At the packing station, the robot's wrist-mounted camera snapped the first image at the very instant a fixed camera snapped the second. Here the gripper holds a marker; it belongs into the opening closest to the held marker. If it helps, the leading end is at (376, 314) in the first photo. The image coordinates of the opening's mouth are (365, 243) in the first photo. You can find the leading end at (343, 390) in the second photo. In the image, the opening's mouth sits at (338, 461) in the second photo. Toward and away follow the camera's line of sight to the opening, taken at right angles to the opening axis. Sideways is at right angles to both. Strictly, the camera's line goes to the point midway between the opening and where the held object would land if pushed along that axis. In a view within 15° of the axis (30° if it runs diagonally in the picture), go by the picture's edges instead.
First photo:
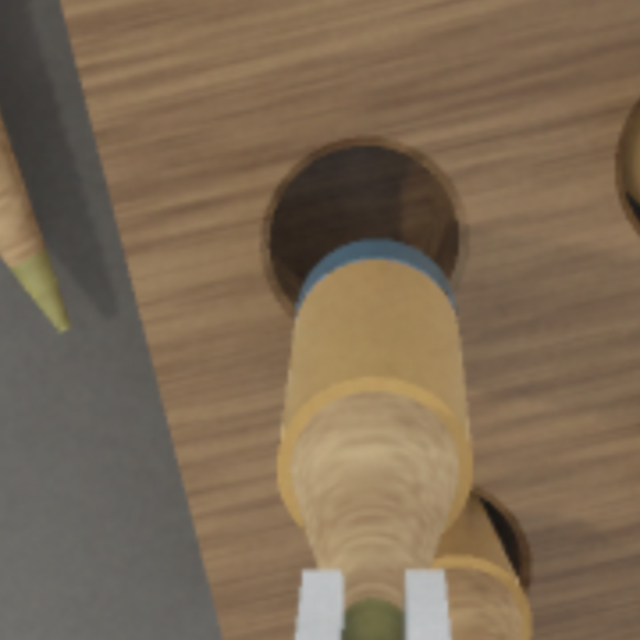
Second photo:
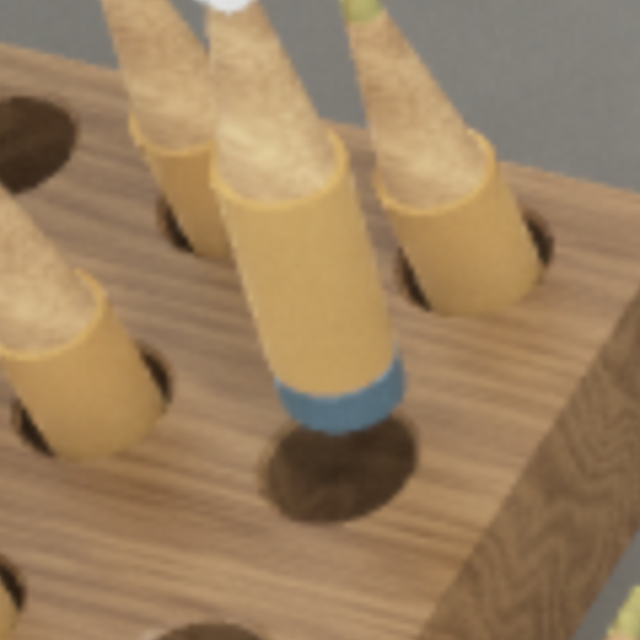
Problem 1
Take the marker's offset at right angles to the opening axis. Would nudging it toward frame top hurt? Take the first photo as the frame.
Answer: No

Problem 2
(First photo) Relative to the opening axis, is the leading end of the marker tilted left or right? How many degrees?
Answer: Right, 5.6°

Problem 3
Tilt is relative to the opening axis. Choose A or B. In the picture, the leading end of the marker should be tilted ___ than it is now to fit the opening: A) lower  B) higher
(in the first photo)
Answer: A
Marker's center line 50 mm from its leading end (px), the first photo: (374, 486)
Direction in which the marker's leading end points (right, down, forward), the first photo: [0.03, -0.44, 0.90]
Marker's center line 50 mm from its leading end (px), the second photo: (272, 142)
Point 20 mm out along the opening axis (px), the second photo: (291, 371)
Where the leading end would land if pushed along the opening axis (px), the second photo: (364, 430)
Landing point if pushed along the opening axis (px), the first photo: (369, 298)
